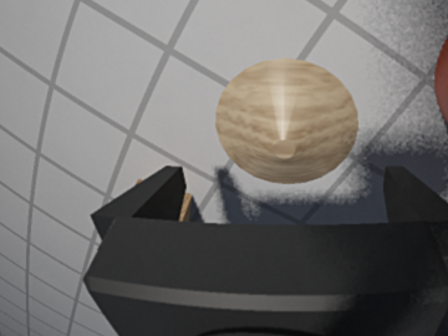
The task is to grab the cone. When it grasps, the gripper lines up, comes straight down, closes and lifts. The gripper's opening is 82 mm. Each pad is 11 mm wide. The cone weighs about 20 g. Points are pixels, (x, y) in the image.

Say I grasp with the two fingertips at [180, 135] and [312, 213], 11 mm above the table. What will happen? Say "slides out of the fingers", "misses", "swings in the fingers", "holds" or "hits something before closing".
misses
